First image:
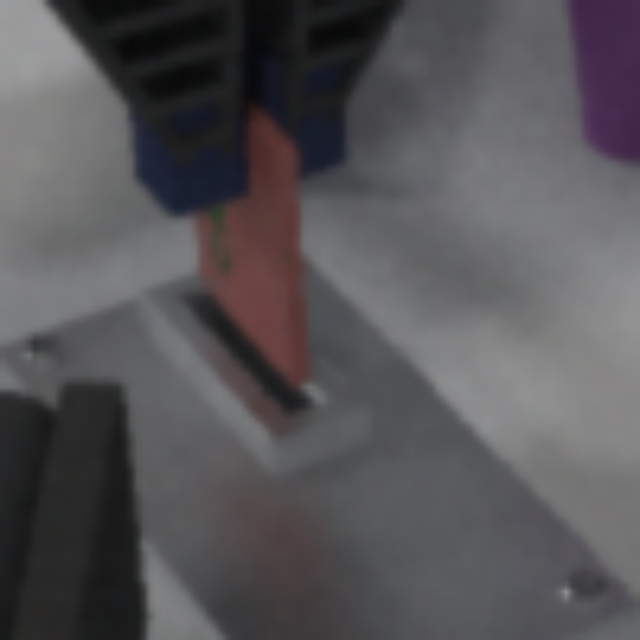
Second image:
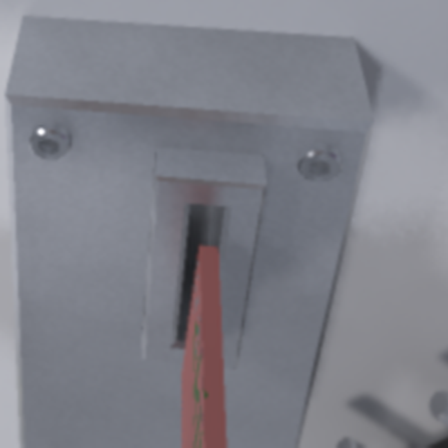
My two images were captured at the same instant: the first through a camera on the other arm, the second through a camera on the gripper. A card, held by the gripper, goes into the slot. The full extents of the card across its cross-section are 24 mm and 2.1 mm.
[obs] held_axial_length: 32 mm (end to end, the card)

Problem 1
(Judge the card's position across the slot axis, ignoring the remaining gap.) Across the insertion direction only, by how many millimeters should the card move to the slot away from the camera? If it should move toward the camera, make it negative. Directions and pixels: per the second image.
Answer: -1.4 mm
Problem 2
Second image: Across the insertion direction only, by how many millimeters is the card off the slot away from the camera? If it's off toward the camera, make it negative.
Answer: +1.4 mm
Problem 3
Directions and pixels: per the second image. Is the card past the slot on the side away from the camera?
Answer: Yes
